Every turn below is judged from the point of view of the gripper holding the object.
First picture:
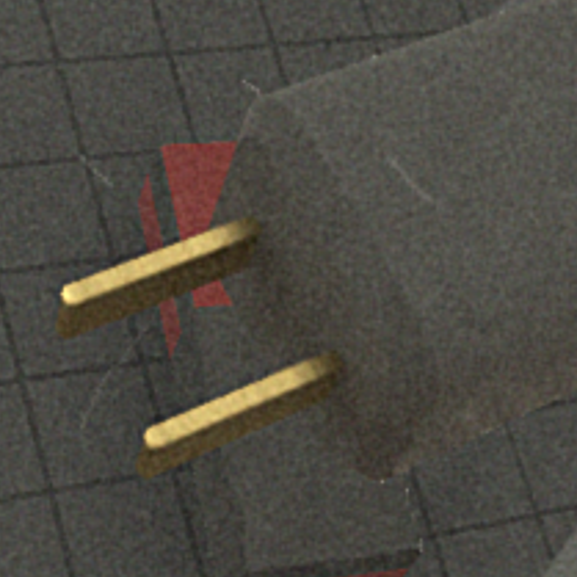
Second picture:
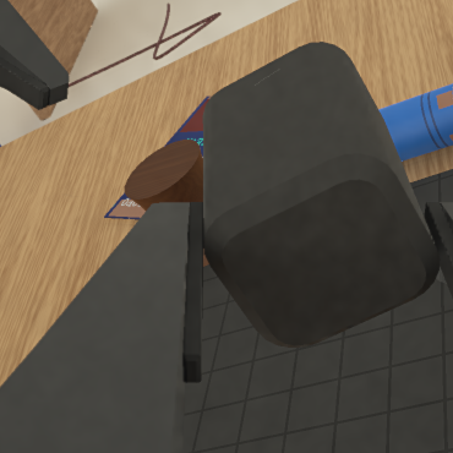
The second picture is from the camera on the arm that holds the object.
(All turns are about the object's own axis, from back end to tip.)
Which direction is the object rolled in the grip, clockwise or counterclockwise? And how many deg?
counterclockwise, 30°
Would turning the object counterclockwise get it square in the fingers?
no
